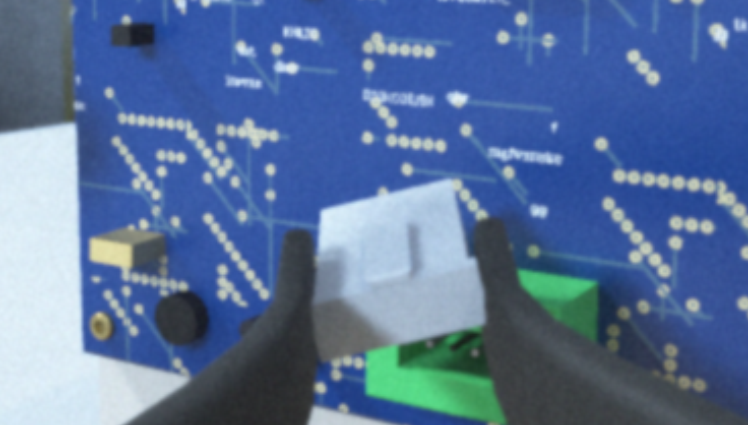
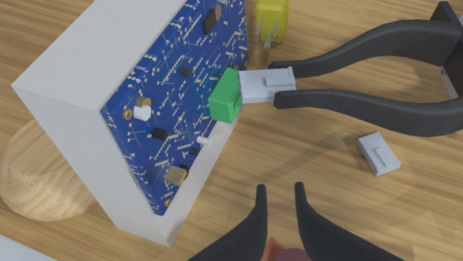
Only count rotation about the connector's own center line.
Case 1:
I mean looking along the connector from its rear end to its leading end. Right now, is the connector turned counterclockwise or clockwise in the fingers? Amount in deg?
counterclockwise, 11 degrees
